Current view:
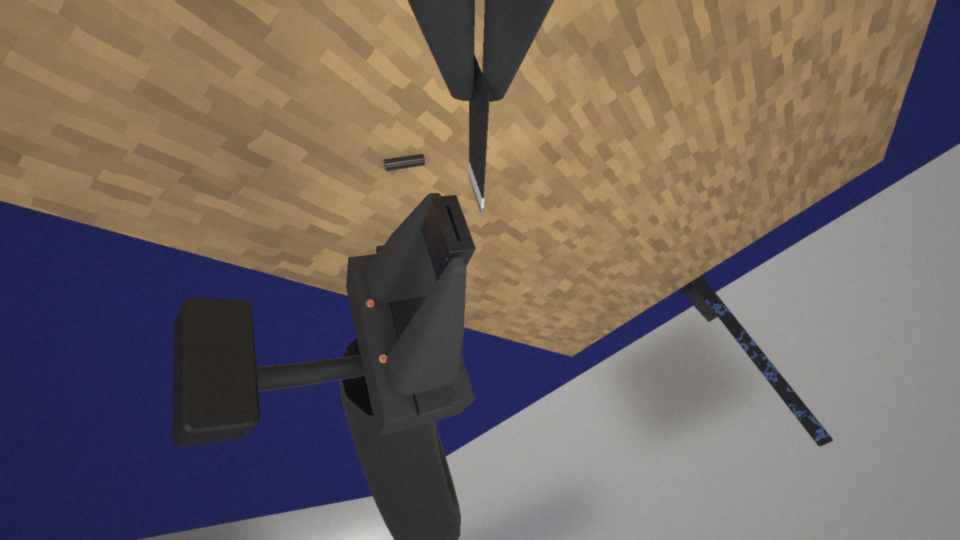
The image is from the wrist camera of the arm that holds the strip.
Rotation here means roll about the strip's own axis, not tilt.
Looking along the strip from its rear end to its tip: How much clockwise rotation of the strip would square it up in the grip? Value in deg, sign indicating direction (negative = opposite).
17.3
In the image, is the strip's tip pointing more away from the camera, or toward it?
away
